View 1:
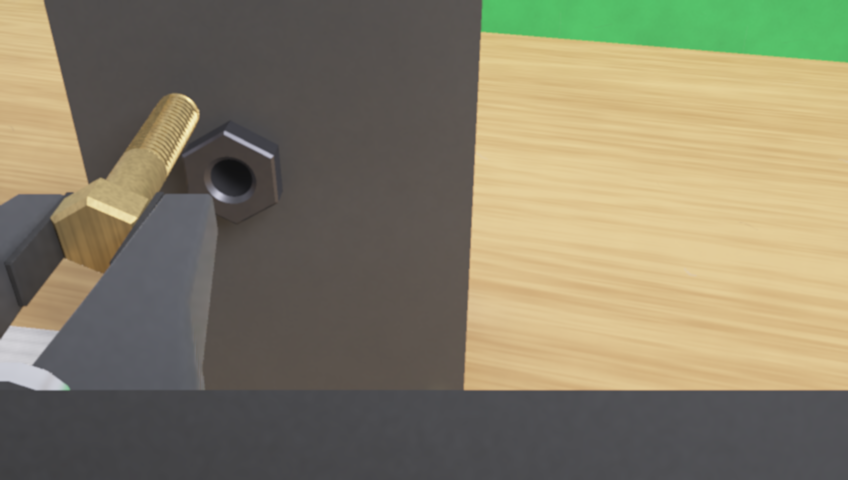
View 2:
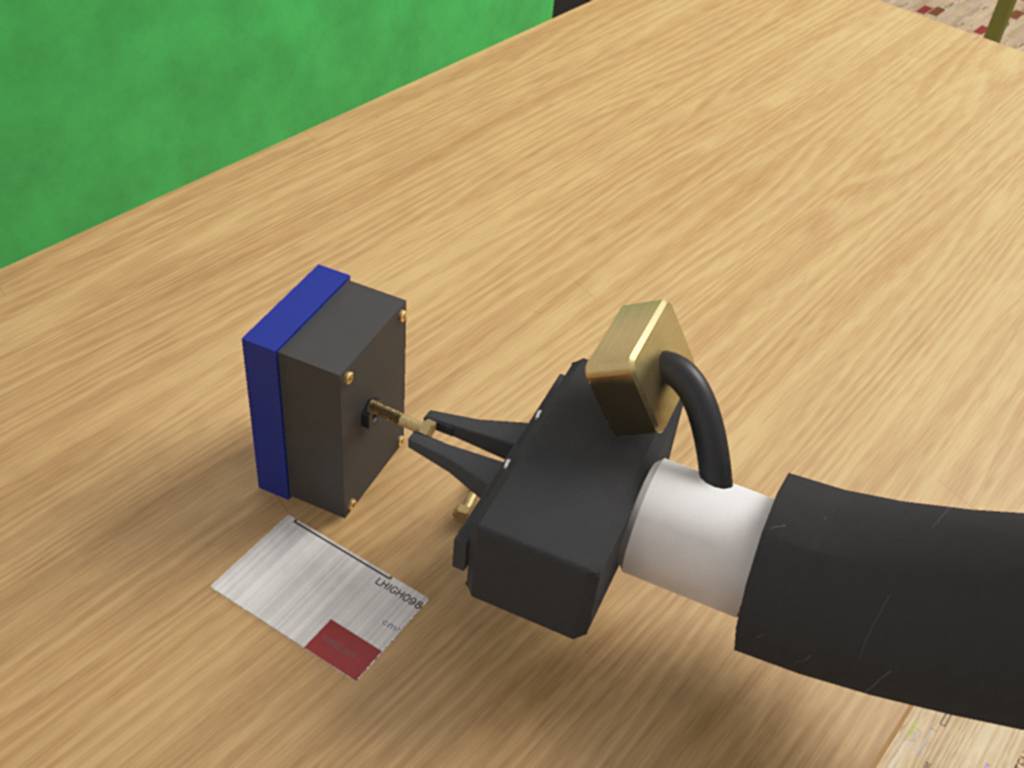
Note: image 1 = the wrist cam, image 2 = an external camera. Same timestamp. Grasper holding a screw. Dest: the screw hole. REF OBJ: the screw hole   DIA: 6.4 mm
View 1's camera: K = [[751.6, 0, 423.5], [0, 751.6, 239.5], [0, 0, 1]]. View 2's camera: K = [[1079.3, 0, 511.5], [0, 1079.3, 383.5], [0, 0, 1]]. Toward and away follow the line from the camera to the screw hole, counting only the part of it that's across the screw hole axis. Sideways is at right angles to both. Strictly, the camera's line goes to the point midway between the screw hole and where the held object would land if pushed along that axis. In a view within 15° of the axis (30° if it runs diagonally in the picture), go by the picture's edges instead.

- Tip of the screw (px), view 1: [179, 111]
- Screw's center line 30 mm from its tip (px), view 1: [105, 230]
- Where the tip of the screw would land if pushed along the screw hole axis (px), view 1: [179, 110]
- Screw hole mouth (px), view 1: [230, 180]
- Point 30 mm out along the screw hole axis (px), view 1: [173, 294]

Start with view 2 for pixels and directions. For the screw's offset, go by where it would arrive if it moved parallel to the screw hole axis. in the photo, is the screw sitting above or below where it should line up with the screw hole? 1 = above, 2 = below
1

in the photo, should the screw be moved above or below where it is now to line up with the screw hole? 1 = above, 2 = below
2
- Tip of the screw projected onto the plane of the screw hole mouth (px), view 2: [369, 405]

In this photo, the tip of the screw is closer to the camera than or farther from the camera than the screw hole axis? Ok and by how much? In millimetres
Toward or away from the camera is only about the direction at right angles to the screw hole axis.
Closer, 12 mm

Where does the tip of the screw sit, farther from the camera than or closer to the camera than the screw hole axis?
Closer
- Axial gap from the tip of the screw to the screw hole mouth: 0 mm
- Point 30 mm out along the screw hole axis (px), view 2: [432, 436]
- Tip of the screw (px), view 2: [370, 405]

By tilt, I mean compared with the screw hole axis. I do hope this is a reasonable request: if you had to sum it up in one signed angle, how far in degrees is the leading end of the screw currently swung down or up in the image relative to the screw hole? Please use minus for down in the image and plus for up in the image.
+3.1°

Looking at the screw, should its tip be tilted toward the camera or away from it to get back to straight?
away

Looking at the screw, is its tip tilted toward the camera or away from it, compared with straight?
toward
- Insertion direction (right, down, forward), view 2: [-0.91, -0.33, 0.25]
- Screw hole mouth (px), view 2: [376, 414]
